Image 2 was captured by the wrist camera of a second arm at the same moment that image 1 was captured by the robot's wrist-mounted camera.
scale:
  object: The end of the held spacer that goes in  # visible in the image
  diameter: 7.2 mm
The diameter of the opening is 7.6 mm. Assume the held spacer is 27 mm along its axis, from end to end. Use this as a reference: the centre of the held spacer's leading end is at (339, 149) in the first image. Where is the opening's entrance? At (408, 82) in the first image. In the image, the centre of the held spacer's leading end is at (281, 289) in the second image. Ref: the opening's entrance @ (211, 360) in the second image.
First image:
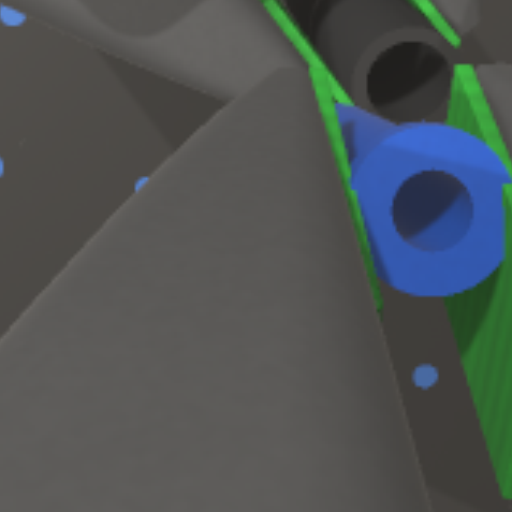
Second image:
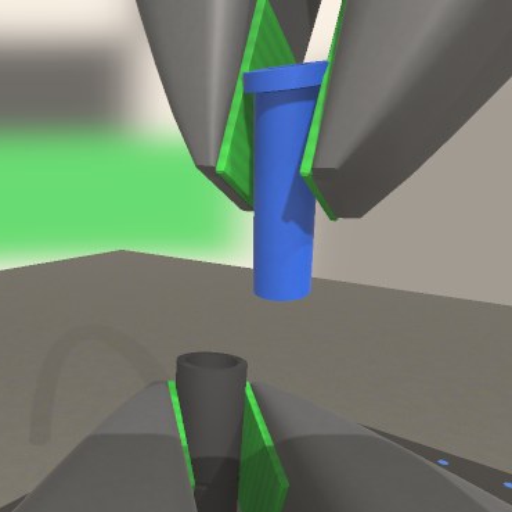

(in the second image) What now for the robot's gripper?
Swing the held spacer's rear end 4° right and 15° away from the camera, pivoting on its tip. Move the held spacer 8.7 mm left and 1.9 mm away from the camera. Then guide it straight in.
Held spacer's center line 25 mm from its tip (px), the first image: (424, 205)
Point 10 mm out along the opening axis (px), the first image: (444, 123)
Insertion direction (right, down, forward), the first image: [-0.06, -0.25, 0.97]
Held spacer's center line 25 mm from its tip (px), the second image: (287, 83)
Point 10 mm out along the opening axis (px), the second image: (215, 293)
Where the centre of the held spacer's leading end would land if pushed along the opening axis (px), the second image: (274, 369)
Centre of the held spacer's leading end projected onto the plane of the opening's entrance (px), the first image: (309, 99)
